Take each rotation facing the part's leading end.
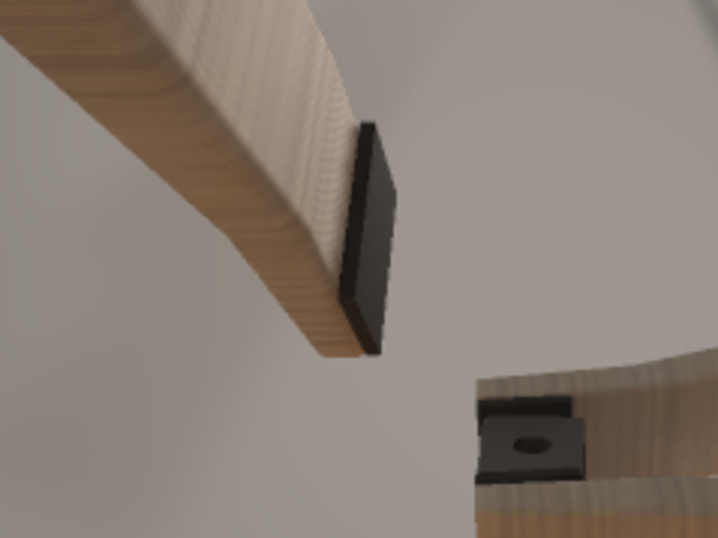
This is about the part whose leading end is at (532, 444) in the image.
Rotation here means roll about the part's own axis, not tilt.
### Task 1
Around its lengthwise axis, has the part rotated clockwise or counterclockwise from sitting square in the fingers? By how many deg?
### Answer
4.9° clockwise
